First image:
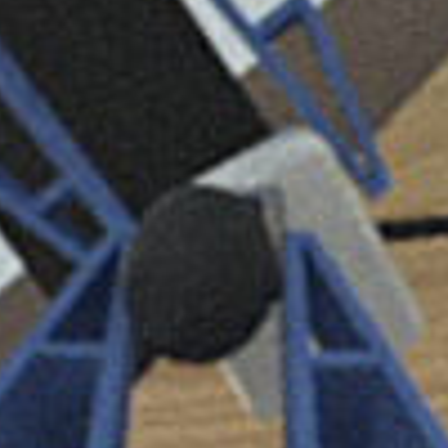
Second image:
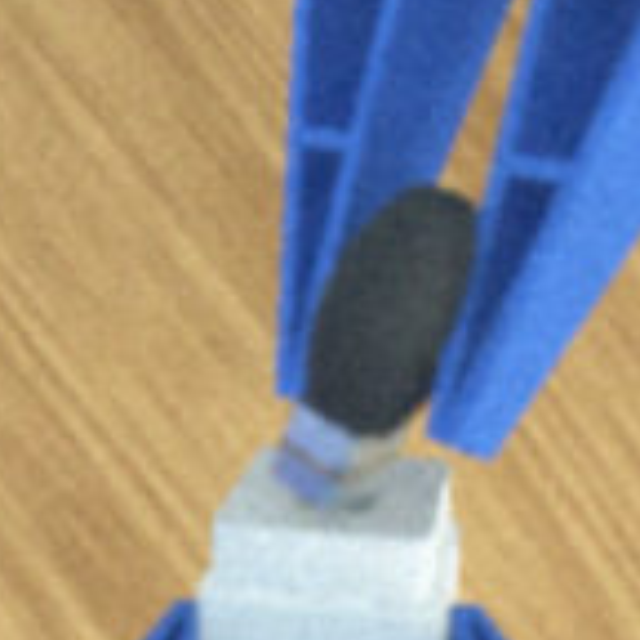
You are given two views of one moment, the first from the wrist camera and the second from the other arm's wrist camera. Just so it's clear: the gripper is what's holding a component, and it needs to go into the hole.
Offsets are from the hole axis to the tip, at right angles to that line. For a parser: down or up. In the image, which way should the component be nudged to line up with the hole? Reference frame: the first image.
down
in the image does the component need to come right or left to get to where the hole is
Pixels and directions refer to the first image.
right
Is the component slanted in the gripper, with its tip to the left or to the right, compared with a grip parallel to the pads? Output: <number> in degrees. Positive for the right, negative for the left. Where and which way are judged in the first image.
20
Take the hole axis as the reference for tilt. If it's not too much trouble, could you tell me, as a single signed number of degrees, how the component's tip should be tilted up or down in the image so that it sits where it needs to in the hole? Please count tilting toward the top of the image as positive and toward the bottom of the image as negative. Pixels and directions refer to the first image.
-3°
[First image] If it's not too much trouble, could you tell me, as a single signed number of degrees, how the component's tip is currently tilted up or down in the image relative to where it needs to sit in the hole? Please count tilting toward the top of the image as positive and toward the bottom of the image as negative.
+3°
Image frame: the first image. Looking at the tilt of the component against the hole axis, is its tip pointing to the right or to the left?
right
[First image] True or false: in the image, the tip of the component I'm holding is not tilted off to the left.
True
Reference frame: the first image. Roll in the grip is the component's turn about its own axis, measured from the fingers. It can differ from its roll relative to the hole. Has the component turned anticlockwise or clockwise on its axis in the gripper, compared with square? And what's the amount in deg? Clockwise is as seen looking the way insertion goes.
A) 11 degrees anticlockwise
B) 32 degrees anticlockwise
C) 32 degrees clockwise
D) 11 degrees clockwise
A
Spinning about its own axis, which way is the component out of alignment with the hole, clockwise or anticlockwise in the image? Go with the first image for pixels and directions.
It's out clockwise.
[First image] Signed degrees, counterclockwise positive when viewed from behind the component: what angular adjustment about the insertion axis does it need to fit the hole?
+21
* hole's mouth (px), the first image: (290, 290)
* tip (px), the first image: (259, 238)
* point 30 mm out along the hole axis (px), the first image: (305, 350)
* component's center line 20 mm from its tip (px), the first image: (195, 278)
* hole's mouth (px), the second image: (339, 489)
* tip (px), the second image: (328, 477)
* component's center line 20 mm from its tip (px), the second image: (401, 299)
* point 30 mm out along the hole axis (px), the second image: (351, 201)
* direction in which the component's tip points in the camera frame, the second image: [-0.34, 0.78, 0.53]
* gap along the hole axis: 3.8 mm
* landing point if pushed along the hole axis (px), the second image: (326, 514)
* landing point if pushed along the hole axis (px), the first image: (259, 233)
